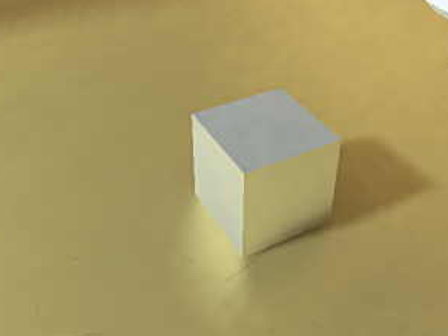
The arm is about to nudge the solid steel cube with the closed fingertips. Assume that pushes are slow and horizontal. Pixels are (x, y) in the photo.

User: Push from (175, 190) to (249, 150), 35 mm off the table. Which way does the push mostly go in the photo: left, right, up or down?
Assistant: right

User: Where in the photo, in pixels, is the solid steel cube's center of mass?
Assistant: (262, 168)

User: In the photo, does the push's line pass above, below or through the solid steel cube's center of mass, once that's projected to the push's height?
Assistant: Through it

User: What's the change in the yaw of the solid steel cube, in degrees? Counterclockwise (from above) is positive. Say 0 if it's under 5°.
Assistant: 0
